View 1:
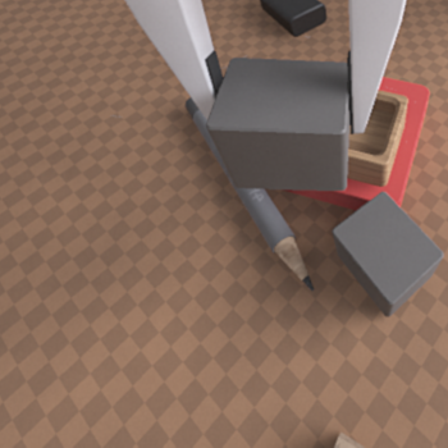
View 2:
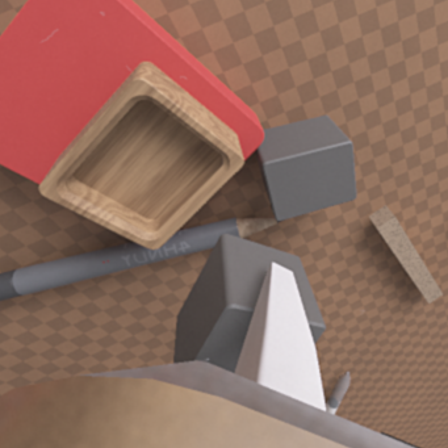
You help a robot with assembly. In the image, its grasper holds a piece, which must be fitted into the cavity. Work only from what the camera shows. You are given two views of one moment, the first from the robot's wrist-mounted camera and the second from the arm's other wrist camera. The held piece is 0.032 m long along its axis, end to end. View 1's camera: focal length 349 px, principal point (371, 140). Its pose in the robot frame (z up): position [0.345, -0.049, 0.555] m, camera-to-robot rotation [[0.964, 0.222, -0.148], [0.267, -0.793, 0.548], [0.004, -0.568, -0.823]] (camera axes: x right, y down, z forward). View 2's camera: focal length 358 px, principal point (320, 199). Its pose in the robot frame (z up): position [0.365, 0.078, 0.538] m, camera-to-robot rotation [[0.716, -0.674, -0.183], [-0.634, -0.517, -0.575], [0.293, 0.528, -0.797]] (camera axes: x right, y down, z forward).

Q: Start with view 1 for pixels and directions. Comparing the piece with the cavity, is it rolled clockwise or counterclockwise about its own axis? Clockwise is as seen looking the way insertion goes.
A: counterclockwise

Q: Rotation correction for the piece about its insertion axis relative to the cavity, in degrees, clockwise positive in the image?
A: +16

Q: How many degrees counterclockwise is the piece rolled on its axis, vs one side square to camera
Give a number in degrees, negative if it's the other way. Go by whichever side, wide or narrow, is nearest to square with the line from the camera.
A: -16

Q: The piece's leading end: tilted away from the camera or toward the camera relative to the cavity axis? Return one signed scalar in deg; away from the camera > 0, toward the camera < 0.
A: -2

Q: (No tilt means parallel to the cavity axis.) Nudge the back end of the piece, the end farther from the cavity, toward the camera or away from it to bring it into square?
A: Toward the camera

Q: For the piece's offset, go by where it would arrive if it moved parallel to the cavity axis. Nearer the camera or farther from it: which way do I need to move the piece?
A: Farther from it.

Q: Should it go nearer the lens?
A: No

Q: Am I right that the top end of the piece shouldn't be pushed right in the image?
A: Yes

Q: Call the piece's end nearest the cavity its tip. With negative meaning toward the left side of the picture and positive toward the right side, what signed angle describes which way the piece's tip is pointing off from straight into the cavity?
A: -4°
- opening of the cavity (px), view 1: (348, 116)
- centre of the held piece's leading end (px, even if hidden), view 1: (296, 154)
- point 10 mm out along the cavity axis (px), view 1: (347, 103)
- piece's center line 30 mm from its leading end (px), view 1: (284, 96)
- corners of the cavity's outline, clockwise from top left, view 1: (320, 83), (398, 100), (380, 154), (294, 133)
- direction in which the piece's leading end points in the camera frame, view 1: [-0.06, 0.61, 0.79]
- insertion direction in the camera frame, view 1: [0.00, 0.57, 0.82]
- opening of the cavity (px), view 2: (147, 175)
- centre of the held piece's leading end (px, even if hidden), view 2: (239, 286)
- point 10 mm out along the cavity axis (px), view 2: (145, 190)
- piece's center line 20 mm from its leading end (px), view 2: (245, 332)
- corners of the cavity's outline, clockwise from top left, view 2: (142, 96), (228, 162), (152, 239), (58, 190)
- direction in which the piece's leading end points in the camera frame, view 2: [-0.28, -0.47, 0.84]
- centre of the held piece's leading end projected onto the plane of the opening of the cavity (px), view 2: (232, 241)
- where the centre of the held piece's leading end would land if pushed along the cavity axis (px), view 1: (306, 186)

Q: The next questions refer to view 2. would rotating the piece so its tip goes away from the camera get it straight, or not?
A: no

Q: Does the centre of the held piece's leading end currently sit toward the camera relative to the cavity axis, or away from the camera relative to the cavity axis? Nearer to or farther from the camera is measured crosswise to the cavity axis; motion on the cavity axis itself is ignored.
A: away

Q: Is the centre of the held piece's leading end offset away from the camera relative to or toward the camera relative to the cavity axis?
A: away

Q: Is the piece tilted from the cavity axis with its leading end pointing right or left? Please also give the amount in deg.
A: right, 2°
